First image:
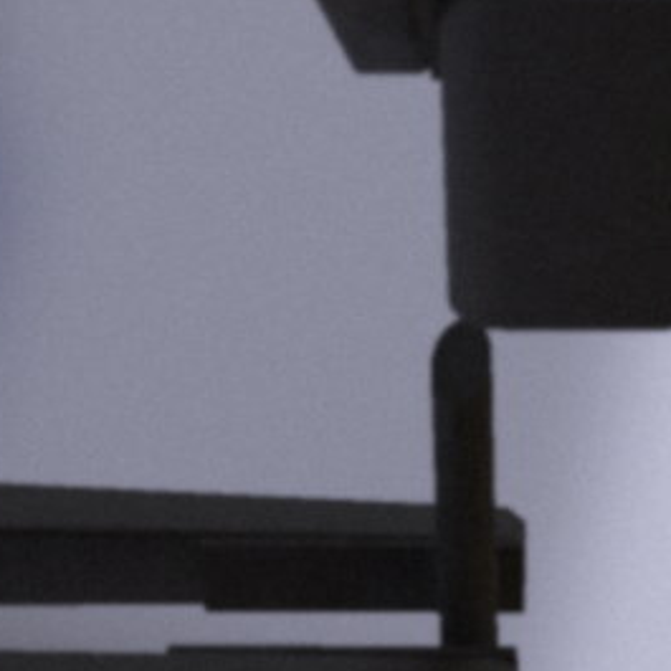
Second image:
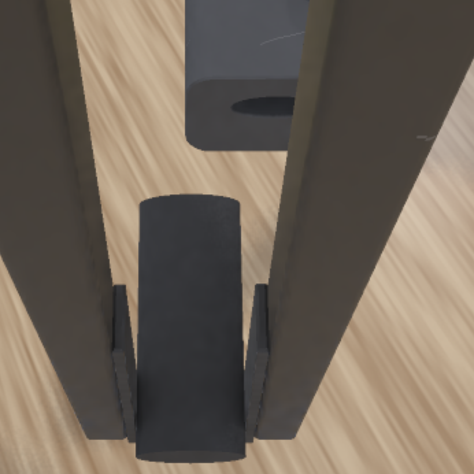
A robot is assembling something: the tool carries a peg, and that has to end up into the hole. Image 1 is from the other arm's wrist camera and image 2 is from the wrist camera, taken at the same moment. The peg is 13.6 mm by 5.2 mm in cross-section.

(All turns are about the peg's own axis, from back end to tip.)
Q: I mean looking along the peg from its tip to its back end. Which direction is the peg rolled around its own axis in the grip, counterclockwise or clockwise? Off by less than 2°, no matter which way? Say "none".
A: none
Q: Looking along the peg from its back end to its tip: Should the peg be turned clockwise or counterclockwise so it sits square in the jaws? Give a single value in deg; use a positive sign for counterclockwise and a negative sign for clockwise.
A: 0
